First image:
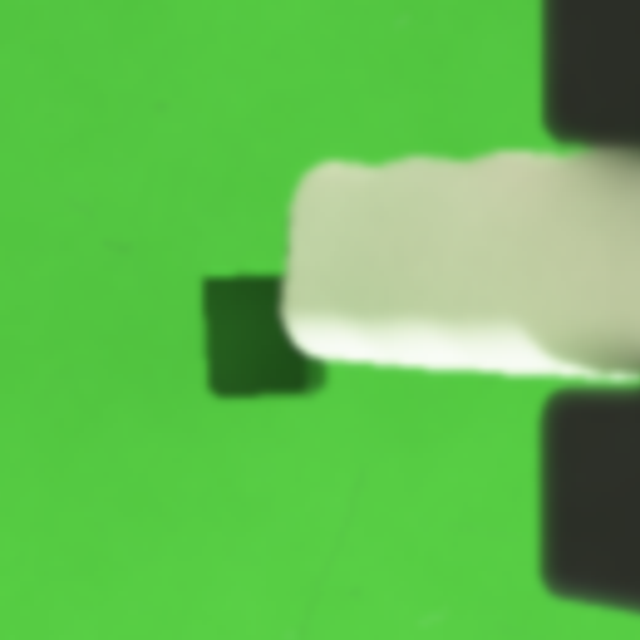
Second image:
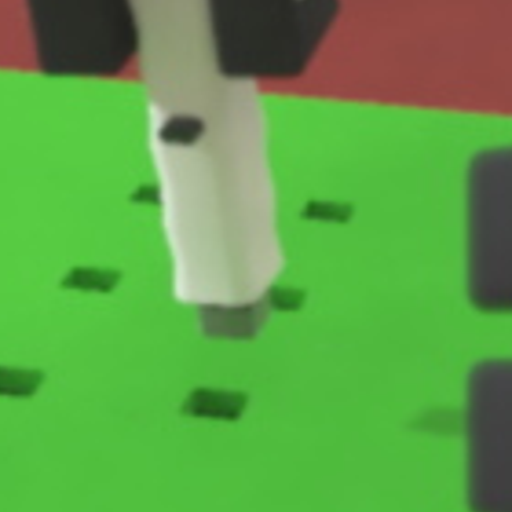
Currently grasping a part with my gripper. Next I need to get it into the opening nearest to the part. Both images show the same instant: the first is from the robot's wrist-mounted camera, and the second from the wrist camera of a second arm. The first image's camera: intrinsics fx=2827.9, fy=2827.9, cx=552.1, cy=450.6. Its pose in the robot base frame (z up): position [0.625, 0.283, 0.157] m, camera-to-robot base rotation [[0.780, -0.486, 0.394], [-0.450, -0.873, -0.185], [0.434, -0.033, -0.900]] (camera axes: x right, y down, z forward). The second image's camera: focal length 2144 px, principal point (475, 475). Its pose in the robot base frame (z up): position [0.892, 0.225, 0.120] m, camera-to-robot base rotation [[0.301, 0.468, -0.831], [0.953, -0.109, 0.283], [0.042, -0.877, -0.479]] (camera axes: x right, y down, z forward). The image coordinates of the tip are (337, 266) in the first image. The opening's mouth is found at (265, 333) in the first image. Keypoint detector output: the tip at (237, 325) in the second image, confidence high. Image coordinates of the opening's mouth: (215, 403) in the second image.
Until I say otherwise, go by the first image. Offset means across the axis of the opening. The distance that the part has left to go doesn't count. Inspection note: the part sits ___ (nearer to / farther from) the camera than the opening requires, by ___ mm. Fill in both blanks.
Farther from, 1 mm
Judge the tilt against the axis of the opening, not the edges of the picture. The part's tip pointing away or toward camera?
toward
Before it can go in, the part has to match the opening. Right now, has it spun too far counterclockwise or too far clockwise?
clockwise
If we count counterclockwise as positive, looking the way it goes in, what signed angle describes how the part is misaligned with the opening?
-7°
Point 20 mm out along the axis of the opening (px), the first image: (404, 304)
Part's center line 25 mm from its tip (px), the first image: (594, 267)
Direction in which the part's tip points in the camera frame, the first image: [-0.52, -0.06, 0.85]
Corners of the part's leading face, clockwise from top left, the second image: (220, 309), (274, 313), (254, 342), (199, 337)
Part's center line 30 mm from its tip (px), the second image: (199, 71)
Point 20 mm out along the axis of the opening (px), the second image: (212, 239)
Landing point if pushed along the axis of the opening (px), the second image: (238, 408)
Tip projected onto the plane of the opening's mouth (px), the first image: (270, 283)
